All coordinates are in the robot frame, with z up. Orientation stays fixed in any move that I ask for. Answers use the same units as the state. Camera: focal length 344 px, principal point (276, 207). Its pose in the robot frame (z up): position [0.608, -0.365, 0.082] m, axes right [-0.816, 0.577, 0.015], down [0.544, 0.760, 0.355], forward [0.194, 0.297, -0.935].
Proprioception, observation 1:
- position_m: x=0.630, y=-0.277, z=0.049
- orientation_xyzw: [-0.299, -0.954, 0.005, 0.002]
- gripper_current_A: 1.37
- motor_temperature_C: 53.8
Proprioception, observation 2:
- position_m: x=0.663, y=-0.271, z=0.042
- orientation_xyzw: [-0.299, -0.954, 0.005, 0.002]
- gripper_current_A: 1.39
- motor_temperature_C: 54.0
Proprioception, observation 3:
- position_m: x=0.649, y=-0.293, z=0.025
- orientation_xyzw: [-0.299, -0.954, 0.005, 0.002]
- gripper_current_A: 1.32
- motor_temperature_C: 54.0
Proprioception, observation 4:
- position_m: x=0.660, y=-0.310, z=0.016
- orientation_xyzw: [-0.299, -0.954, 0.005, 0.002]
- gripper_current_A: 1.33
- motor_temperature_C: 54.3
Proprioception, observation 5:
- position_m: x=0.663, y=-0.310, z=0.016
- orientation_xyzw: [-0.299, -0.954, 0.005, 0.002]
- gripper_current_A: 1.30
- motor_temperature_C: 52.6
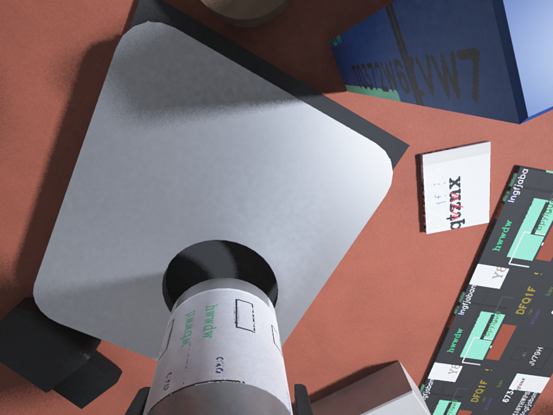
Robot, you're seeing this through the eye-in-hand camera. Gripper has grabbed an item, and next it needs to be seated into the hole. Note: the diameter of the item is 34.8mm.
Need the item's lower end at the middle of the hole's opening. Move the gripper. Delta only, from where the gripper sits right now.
x=-0.002, y=-0.006, z=-0.007

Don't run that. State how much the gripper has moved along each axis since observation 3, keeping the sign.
x=0.014, y=-0.017, z=-0.009
